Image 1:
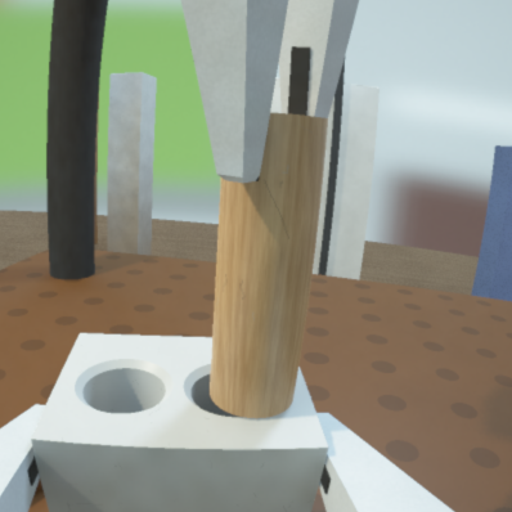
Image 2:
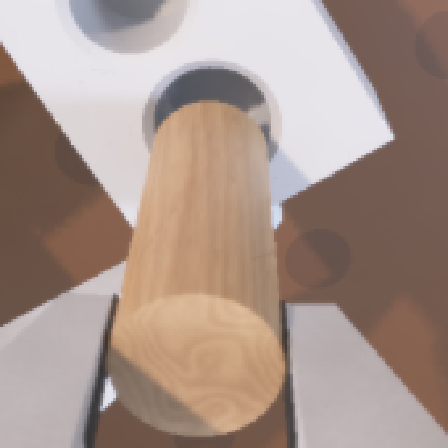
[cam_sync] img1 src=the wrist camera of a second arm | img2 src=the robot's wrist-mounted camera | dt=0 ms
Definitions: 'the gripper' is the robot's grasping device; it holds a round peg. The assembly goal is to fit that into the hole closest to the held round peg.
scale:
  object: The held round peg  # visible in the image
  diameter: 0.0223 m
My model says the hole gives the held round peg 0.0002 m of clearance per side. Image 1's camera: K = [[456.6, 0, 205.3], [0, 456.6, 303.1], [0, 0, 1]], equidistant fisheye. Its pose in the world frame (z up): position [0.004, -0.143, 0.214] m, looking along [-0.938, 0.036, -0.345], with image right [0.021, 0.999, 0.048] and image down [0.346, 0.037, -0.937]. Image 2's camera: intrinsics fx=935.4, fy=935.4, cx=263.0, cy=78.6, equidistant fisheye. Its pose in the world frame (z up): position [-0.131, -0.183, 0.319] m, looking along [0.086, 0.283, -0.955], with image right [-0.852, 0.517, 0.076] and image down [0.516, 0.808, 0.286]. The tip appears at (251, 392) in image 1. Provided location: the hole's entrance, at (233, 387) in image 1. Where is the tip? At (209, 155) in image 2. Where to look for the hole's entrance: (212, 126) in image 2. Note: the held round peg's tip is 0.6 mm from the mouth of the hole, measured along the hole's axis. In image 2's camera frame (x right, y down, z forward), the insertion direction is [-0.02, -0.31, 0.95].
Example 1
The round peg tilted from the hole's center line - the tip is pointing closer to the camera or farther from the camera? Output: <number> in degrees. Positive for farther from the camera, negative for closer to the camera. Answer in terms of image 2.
0

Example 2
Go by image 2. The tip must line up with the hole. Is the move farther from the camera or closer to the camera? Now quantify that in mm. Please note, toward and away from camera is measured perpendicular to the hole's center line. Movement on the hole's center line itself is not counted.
Closer, 5.8 mm
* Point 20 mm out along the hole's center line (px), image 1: (238, 320)
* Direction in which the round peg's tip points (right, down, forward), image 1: [-0.04, 0.92, 0.40]
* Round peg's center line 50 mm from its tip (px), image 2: (200, 290)
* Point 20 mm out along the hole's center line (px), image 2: (208, 168)
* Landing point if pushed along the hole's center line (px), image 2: (209, 154)
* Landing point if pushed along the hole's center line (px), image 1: (251, 394)

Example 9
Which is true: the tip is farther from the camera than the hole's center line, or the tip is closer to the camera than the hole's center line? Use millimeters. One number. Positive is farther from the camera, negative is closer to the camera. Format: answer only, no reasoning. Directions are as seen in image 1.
-2.8

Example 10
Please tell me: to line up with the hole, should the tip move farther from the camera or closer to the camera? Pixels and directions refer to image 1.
Farther

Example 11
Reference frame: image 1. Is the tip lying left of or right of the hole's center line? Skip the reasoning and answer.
Right
